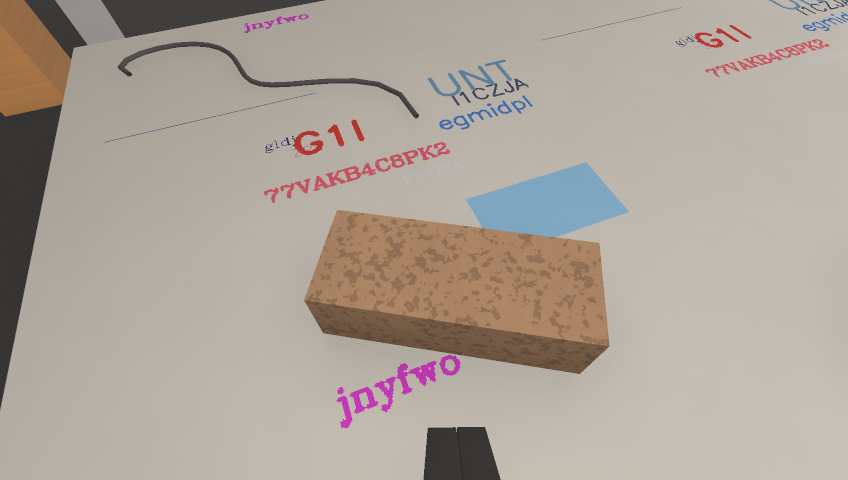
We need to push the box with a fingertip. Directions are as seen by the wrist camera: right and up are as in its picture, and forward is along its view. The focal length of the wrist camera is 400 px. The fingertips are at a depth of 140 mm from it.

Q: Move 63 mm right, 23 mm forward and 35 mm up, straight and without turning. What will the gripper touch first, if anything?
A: The box

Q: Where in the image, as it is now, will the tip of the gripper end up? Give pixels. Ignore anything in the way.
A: (606, 327)

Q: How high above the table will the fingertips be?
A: 28 mm

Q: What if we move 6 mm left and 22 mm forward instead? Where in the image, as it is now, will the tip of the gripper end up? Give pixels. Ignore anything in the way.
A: (437, 413)
